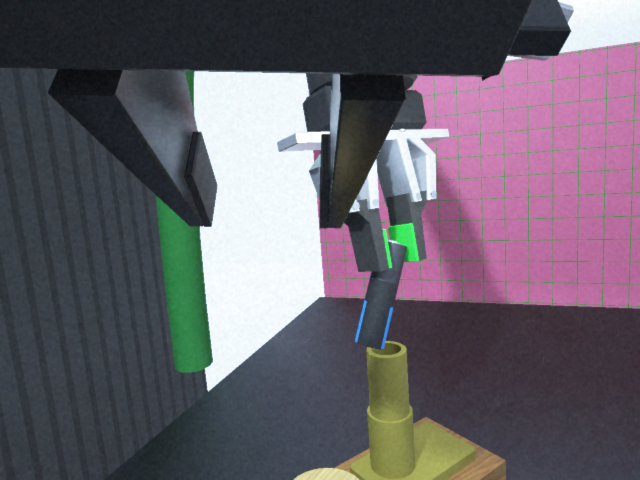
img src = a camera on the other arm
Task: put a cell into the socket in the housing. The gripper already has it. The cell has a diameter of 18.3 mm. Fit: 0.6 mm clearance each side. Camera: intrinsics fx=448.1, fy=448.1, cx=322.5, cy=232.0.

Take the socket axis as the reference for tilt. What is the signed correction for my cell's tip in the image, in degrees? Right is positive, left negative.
17°

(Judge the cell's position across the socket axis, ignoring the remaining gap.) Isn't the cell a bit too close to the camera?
Yes

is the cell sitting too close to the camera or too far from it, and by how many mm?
too close to the camera, 17.1 mm

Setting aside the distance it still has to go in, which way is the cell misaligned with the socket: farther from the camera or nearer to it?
Nearer

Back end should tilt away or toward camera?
toward

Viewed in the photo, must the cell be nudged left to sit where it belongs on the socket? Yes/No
No

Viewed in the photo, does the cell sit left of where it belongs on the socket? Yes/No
Yes
